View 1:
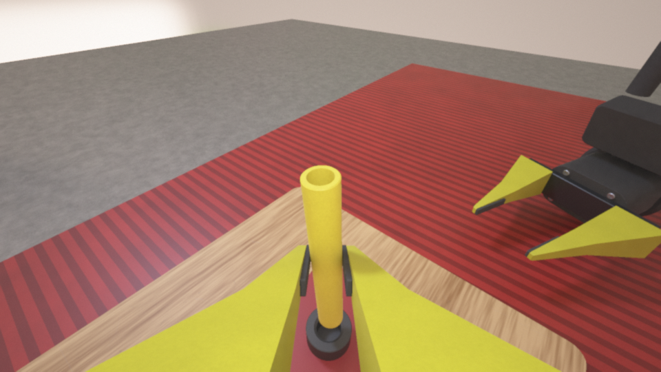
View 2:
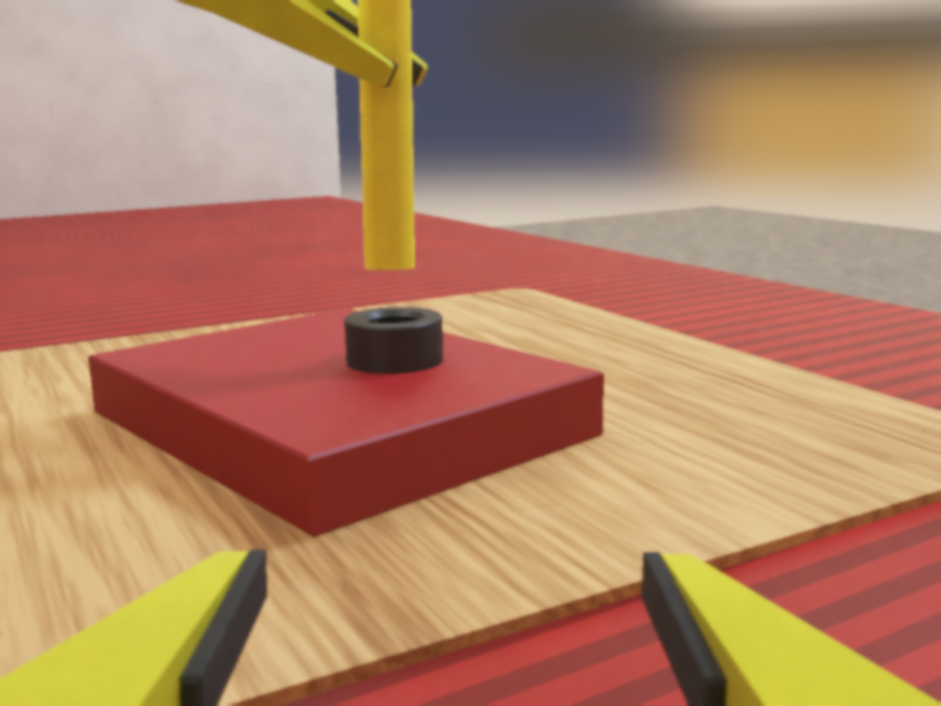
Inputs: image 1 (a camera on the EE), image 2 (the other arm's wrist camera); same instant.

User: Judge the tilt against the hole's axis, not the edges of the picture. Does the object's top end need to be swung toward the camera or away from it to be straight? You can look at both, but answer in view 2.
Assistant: The top end needs to be swung toward the camera.

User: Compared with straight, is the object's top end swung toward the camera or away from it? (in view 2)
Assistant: The top end is swung away from the camera.

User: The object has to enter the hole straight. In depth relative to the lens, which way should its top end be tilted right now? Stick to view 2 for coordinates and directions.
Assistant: Toward the lens
